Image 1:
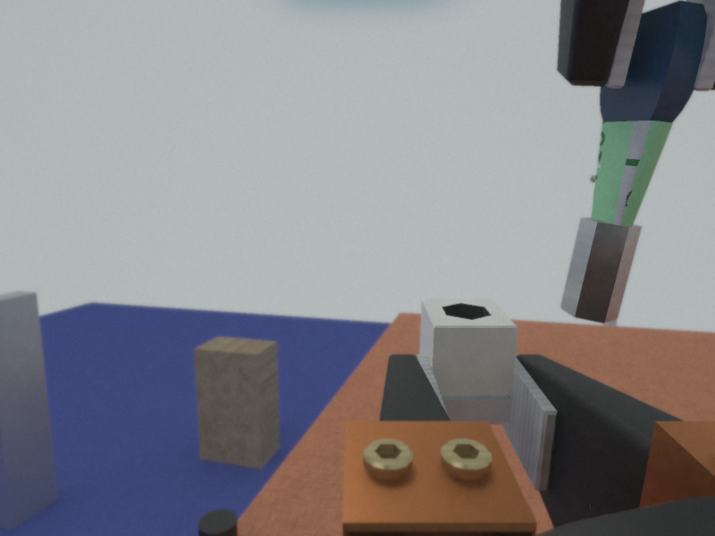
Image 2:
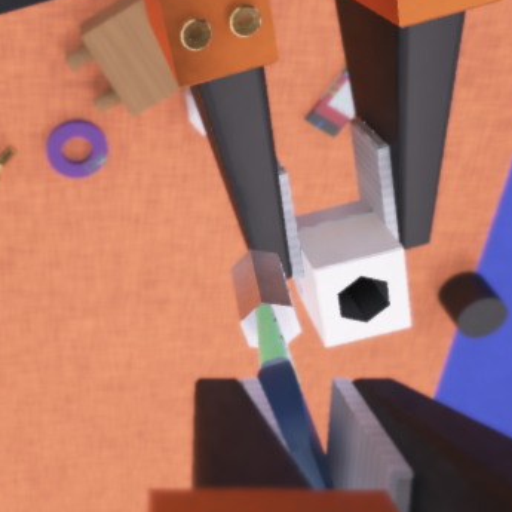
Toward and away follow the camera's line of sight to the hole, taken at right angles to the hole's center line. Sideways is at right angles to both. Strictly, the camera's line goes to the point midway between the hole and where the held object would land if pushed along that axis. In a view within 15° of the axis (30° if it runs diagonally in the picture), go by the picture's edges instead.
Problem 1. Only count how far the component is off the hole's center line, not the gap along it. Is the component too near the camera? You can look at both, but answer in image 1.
Yes

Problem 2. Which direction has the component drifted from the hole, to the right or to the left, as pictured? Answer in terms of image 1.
It has drifted to the right.

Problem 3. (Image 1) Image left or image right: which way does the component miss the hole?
Image right

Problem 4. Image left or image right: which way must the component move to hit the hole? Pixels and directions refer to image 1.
Image left

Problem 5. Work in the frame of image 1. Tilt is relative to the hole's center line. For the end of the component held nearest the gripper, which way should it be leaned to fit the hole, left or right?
left

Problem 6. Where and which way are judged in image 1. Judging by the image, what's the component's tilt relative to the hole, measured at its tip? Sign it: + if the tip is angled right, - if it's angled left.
-6°

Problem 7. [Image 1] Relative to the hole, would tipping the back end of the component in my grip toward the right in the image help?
No
